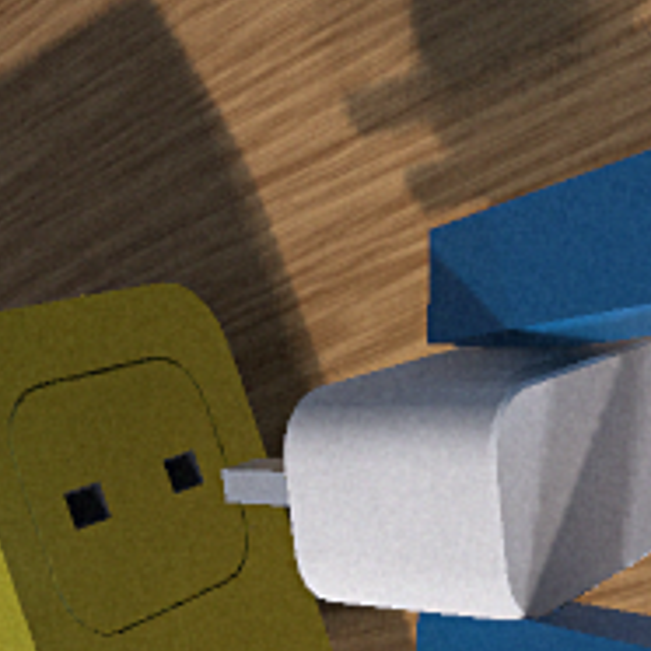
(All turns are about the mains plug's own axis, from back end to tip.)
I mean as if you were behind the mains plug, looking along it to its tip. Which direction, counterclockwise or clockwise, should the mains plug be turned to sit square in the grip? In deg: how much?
13.8 deg clockwise
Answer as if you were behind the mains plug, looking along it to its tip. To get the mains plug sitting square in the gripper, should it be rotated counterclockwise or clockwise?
clockwise
